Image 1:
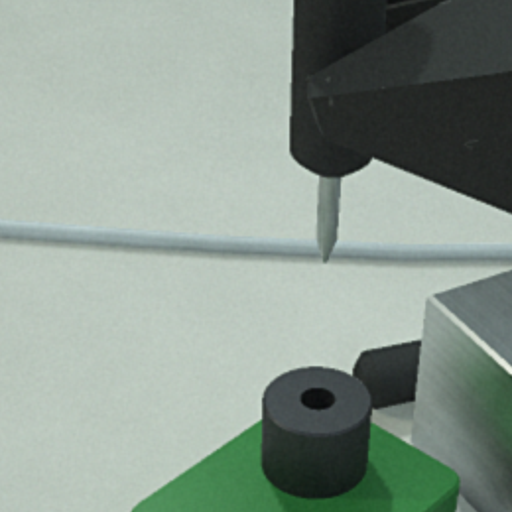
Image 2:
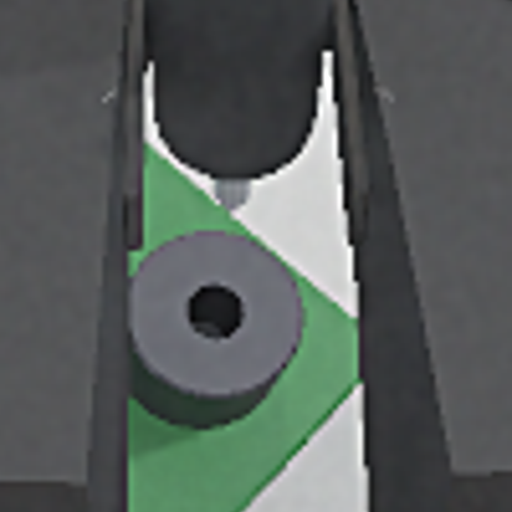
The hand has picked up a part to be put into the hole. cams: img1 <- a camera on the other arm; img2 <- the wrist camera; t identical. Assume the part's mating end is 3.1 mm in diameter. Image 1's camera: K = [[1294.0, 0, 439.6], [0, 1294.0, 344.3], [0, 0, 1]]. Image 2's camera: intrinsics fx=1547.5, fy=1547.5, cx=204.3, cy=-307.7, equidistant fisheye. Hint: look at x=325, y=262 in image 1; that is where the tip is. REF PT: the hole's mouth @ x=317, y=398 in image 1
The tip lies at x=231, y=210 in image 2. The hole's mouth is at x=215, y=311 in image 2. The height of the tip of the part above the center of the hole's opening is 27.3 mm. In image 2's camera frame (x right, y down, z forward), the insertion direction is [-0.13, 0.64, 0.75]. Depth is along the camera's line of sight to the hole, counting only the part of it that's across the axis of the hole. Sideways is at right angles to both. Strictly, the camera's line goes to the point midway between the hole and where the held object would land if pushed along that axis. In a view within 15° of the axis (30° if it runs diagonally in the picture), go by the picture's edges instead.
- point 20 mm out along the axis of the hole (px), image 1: x=322, y=294
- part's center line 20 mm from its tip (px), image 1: x=331, y=148
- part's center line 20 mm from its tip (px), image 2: x=235, y=106
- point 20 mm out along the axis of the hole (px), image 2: x=246, y=242
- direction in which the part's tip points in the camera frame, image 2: [0.00, 0.65, 0.76]
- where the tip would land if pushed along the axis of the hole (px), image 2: x=191, y=311
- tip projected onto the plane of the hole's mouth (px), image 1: x=317, y=408
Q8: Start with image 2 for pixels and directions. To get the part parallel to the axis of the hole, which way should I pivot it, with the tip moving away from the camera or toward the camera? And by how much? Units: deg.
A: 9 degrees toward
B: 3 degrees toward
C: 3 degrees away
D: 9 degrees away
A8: B
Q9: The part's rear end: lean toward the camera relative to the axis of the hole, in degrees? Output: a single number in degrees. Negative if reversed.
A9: 3
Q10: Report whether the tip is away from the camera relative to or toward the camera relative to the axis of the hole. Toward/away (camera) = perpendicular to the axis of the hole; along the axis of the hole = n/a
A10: toward
